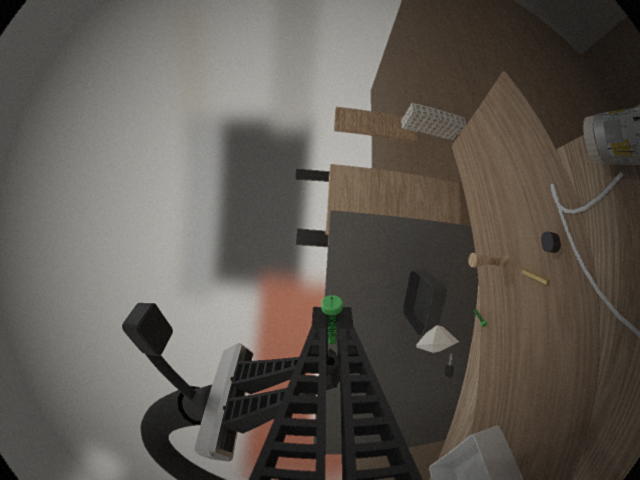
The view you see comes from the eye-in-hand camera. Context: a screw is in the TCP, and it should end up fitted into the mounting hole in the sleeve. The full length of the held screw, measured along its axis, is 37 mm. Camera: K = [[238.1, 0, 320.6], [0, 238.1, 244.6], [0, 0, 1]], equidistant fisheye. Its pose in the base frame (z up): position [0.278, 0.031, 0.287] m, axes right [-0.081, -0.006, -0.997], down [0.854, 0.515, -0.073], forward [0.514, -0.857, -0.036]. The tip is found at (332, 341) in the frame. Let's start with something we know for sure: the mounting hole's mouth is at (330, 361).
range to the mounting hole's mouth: 17.2 cm
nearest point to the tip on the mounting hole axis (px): (331, 344)
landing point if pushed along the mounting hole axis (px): (330, 358)
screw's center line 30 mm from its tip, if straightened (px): (333, 309)
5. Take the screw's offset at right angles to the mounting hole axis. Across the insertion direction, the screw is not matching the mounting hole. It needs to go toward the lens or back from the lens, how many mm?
Toward the lens, 3 mm.
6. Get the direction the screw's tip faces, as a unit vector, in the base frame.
[0.99, -0.03, -0.11]
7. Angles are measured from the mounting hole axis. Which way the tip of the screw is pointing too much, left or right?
It points too much to the right.
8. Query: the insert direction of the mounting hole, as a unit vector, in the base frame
[1.00, 0.02, -0.08]
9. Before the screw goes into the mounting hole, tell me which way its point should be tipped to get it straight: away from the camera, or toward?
Toward
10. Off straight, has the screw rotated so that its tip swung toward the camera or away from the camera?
Away from the camera
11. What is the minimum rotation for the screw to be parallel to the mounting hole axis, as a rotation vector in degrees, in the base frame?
[0, -2, 3]
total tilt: 3°
